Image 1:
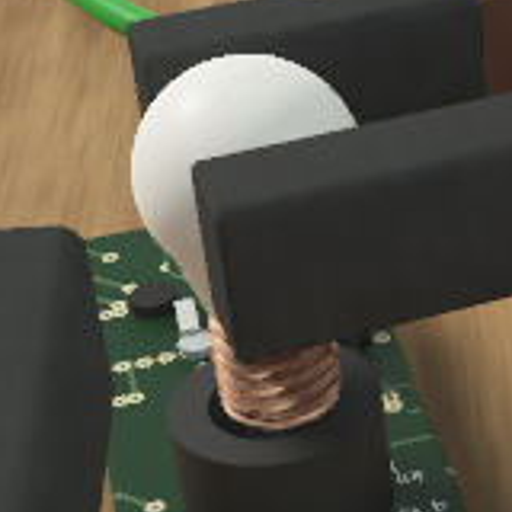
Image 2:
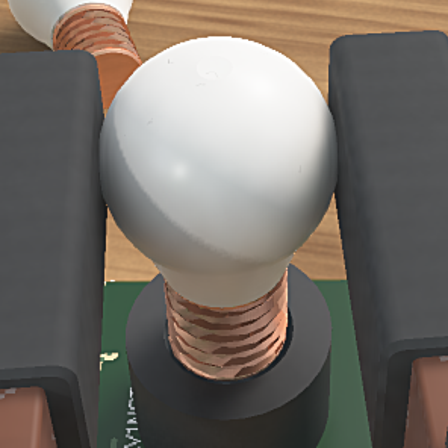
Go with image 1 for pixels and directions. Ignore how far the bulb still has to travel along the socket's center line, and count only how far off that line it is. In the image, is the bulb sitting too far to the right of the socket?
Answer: Yes
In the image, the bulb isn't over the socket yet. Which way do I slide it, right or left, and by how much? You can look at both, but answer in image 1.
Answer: Left, 0.8 mm
